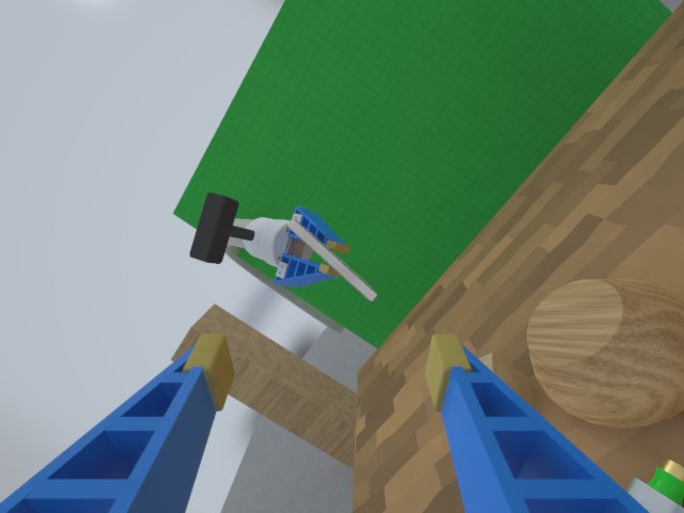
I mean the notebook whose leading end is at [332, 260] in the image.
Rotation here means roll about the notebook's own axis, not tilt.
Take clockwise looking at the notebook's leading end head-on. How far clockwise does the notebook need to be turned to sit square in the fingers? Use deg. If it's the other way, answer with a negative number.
-26

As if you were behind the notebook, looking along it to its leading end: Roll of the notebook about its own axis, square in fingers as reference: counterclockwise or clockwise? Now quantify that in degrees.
26° counterclockwise

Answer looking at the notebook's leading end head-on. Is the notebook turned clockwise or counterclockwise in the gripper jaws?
clockwise

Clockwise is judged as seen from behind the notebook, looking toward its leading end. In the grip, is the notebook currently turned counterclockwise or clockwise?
counterclockwise
